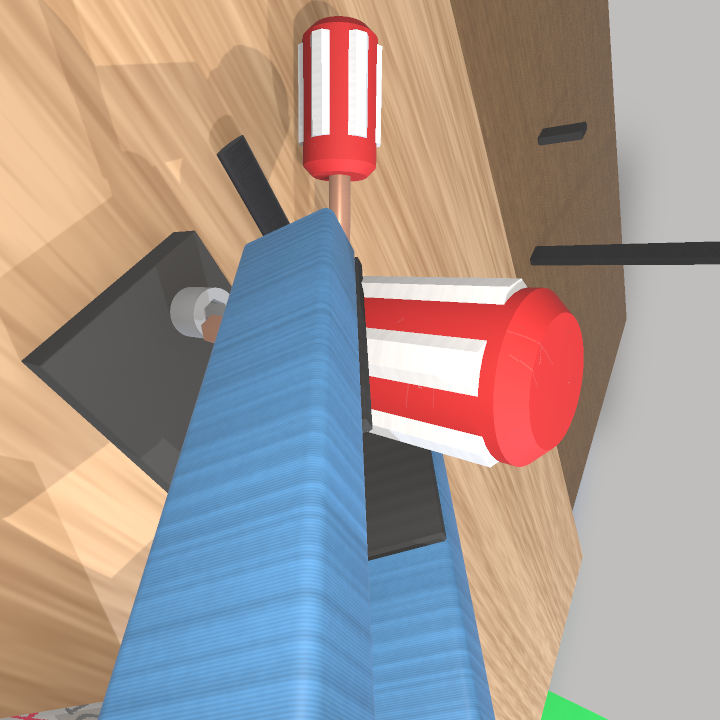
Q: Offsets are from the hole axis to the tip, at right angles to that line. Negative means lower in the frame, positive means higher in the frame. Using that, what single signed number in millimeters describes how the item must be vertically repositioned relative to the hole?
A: +3.8 mm
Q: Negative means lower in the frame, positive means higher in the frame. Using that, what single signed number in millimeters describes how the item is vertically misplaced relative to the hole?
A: -3.8 mm
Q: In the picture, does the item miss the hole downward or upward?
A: It misses downward in the picture.
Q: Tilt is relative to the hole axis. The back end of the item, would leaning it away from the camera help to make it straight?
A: Yes
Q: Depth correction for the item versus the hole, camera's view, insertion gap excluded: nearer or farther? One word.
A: farther
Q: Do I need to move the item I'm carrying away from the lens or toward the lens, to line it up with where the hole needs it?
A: I need to move it away from the lens.
